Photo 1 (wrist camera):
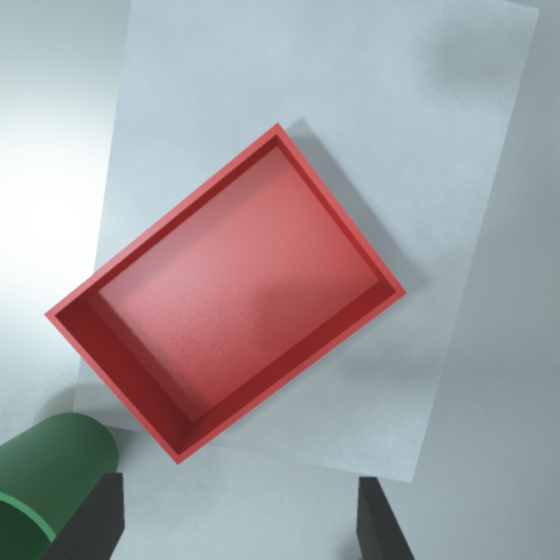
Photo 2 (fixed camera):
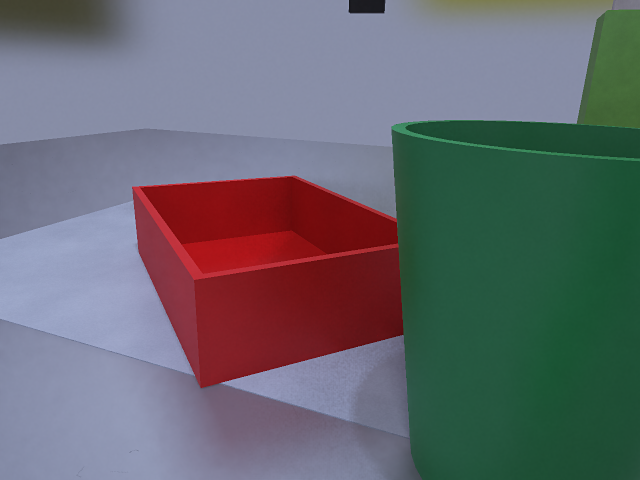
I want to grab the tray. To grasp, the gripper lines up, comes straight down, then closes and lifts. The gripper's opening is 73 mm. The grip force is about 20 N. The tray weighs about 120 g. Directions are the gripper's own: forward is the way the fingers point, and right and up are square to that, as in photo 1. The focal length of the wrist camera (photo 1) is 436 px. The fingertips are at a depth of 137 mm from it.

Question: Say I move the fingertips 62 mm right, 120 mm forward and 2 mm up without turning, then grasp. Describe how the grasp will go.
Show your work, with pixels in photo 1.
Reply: Open fingertips: [301, 366] and [426, 369]
Their height above the table: 24 mm
Way in: a finger hits the tray at [303, 370].
Answer: A finger hits the tray on the way in.
